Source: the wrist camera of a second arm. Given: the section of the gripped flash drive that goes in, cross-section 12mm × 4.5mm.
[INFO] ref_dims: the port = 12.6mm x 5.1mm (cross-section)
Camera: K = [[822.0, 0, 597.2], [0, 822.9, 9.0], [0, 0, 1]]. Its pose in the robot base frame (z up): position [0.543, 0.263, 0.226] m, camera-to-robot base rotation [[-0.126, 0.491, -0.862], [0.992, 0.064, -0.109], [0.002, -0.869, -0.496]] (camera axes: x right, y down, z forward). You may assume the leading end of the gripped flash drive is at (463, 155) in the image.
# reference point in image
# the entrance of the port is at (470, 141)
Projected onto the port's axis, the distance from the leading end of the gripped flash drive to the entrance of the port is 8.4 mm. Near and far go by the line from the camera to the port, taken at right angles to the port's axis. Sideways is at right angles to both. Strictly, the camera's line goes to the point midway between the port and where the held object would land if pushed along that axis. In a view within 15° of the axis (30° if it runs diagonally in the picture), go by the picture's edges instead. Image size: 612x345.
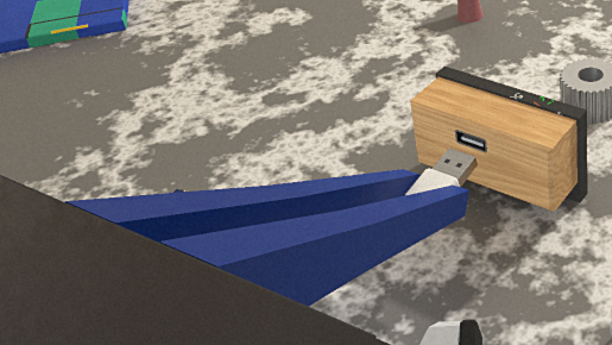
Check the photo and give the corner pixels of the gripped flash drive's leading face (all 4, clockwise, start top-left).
(448, 147), (475, 156), (478, 164), (451, 155)
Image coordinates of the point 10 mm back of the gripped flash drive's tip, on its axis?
(447, 176)
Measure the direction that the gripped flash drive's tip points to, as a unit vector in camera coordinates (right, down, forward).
[0.46, -0.59, 0.66]
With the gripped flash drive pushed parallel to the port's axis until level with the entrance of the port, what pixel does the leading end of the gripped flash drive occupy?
(476, 142)
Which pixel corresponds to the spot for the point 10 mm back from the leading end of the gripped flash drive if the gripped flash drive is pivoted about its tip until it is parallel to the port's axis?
(447, 172)
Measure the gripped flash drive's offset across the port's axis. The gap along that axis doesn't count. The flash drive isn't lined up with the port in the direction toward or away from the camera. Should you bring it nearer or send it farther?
Farther
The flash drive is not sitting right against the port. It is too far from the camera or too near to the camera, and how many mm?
Too near to the camera, by 1.7 mm.
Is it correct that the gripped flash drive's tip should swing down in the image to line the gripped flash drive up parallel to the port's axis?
yes
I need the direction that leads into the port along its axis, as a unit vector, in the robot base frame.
[-0.94, 0.34, 0.00]
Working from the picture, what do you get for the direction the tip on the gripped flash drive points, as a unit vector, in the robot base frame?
[-0.92, 0.34, 0.19]
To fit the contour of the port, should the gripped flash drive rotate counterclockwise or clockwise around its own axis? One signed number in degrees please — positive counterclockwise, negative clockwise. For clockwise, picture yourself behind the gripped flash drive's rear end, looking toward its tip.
-3
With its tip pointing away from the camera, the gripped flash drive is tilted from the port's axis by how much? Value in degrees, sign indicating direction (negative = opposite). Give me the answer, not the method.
-9
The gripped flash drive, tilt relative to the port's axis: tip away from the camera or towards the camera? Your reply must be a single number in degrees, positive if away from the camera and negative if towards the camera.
-9
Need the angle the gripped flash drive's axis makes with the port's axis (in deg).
11
